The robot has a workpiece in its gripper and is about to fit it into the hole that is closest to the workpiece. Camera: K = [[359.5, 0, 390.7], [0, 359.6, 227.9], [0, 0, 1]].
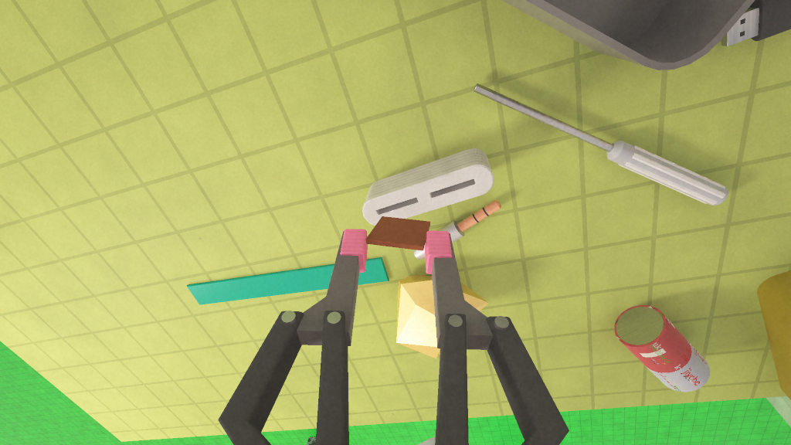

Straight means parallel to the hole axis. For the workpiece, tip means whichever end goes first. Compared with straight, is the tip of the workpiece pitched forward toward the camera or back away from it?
The tip is pitched back away from the camera.

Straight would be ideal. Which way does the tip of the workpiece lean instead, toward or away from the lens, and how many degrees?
Away from the lens, 11°

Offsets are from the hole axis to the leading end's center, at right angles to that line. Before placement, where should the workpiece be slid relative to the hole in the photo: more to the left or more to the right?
It should be slid more to the left.

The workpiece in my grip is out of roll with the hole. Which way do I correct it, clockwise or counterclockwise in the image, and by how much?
Counterclockwise, by 24°.

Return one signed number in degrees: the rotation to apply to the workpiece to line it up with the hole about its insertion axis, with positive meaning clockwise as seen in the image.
-24

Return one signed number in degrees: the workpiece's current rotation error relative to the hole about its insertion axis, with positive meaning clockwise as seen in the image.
24

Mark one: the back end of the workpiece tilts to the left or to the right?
left

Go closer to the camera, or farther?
Farther.
